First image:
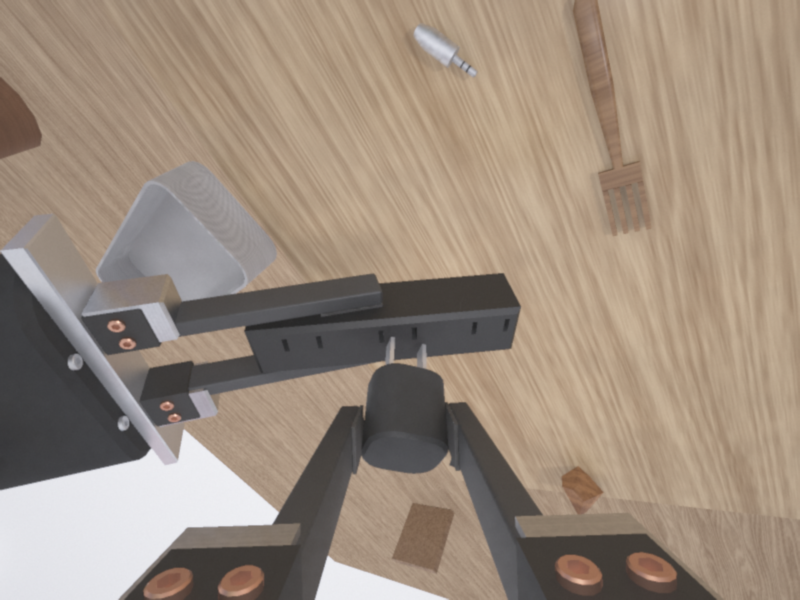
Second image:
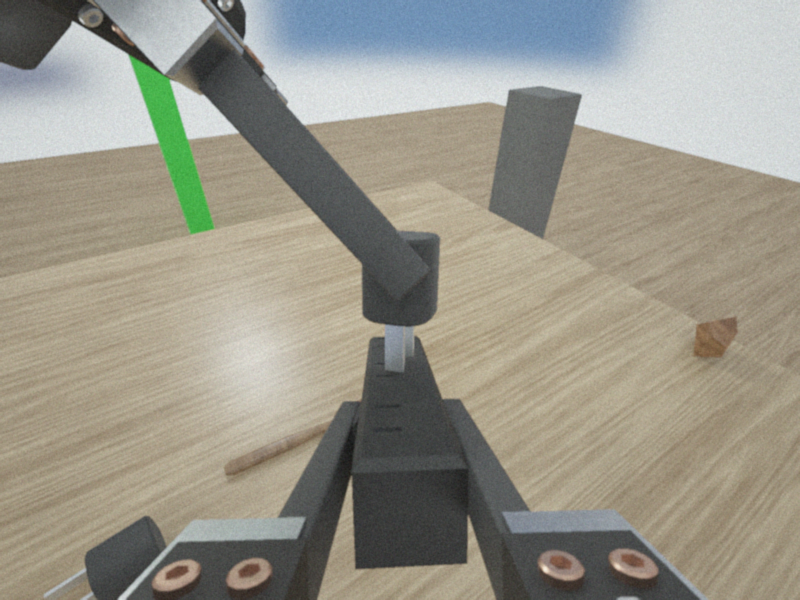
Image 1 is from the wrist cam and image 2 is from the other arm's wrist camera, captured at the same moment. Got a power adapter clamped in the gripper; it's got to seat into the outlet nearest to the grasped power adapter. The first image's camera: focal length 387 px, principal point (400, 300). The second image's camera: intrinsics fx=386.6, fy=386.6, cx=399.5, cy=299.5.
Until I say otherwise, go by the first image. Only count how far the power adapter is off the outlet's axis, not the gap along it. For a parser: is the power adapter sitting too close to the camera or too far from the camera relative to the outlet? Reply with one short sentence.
It is too far from the camera.

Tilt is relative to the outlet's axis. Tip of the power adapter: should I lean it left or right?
Left.

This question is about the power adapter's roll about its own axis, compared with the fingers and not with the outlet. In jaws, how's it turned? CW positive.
+19°

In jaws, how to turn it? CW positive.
-19°

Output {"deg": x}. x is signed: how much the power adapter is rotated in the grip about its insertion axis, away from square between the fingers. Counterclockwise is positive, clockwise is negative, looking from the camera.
{"deg": -19}

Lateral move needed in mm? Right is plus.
-2.6 mm

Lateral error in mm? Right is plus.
2.6 mm

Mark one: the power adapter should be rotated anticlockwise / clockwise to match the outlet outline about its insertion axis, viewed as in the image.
anticlockwise

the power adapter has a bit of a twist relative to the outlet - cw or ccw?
cw
